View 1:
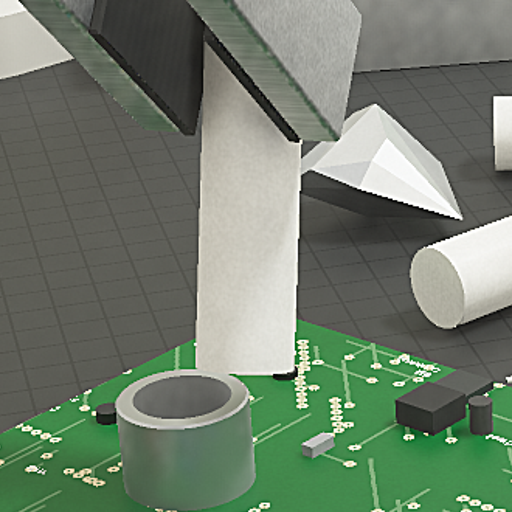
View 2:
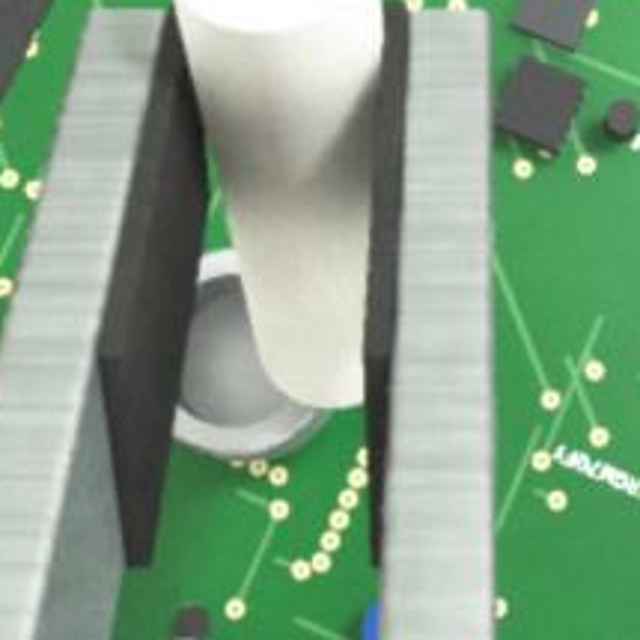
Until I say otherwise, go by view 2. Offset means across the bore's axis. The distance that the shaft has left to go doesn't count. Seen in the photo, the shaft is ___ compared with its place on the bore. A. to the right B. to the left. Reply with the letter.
A

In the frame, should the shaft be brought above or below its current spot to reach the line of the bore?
Below

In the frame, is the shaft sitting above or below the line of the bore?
Above

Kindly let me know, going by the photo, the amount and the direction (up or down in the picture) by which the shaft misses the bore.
Up, 0.8 mm

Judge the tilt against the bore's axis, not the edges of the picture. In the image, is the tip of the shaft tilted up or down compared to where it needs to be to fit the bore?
down

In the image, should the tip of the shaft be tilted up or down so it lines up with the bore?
up
